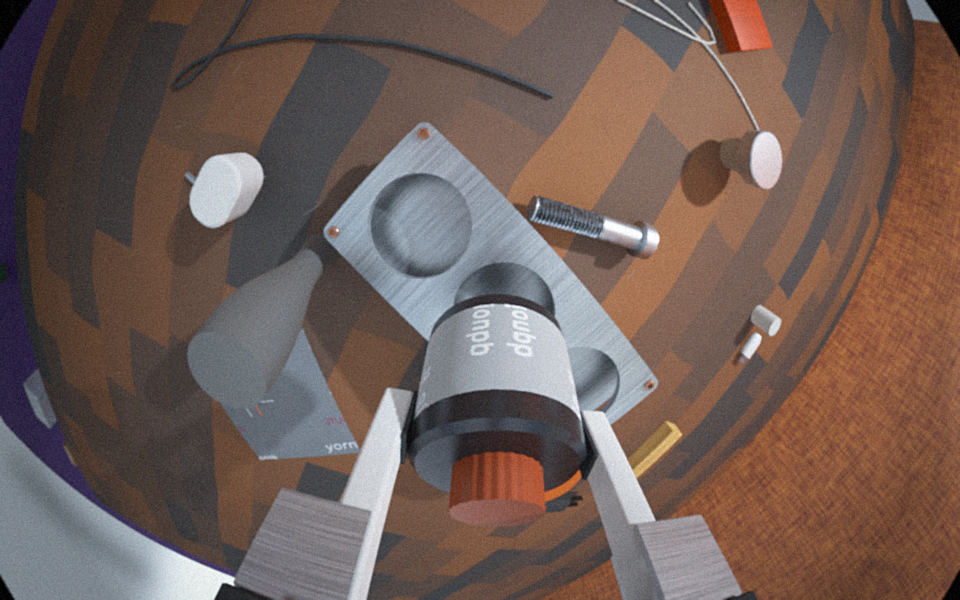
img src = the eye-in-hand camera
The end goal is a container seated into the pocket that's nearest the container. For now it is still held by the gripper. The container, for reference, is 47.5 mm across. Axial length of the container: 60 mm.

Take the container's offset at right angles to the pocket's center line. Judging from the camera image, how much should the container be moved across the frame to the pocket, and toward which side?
4.0 mm toward the right

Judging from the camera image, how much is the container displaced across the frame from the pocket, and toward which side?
4.0 mm toward the left

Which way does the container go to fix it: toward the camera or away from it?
Away from the camera, 2.7 mm.

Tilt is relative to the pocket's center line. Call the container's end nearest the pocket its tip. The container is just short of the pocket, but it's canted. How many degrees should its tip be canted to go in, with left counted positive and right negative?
+2°

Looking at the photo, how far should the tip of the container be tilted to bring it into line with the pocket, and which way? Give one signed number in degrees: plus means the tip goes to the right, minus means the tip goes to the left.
-2°

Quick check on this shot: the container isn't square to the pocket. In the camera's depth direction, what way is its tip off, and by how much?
Toward the camera, 22°
